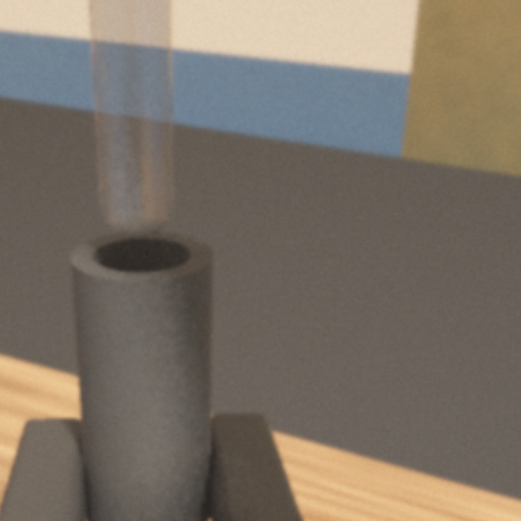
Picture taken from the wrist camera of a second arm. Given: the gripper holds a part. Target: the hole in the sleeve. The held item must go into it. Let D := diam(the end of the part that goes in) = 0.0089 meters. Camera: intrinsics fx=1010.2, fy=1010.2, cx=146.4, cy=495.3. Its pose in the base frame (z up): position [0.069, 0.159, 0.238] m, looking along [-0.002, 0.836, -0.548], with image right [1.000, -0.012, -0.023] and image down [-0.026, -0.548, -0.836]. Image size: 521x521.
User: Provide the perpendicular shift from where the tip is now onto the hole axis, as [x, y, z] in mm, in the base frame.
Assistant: [0.4, 0.4, 0.0]
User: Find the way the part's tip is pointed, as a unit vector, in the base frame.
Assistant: [0.00, 0.14, -0.99]
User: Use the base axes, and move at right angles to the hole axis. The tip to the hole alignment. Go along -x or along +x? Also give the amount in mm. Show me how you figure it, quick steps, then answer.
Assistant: Move right ≈ 0.4 mm, along [1.00, 0.00, 0.00]
Move farther from the camera ≈ 0.4 mm, along [0.00, 1.00, 0.00]
x: 0.4 × 1.0 + 0.4 × 0.0 = 0.4 mm
=> +x, 0.4 mm
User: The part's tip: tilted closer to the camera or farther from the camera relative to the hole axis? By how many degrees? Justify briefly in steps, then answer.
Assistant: Tip at (137, 234)
20 mm back along its center line: (132, 70)
If it were straight, that would be at (133, 63)
The difference has a component of 4.9 px closer to the camera
At about 1.7 px/mm, that's 4.9 / 1.7 = 2.9 mm
Its upper end leans asin(2.9 / 20) = 8° that way, so its tip points farther from the camera
=> farther, 8°
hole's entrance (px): (141, 254)
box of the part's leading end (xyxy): [121, 227, 153, 242]
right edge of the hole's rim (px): (191, 253)
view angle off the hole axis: 70°
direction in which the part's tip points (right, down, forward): [0.02, 0.75, 0.66]
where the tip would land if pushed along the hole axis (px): (138, 255)
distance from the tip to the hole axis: 0.6 mm
